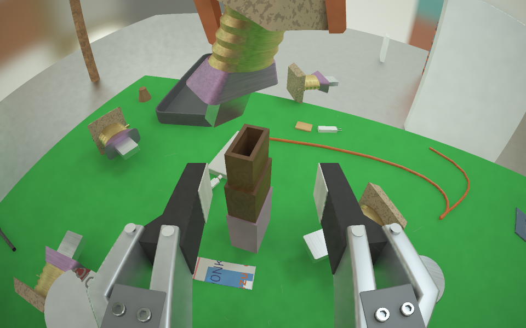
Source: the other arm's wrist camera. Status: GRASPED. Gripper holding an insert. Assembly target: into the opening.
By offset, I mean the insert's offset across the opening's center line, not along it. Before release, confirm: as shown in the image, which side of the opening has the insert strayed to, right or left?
Left

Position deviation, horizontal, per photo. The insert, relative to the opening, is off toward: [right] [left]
Left

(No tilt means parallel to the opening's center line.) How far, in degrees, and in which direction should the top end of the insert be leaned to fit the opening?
18° to the left

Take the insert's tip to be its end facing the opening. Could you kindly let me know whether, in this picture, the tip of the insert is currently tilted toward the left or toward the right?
The tip is tilted toward the left.

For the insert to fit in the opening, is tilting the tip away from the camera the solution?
No

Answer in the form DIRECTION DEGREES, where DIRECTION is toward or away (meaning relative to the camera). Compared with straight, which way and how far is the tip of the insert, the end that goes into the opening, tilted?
away 8

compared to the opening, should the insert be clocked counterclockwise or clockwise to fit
counterclockwise

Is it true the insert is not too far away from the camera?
No

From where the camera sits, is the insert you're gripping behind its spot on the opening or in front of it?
Behind

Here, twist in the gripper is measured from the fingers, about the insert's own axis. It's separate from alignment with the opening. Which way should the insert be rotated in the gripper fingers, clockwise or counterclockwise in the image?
Counterclockwise

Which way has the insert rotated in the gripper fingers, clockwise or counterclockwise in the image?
Clockwise
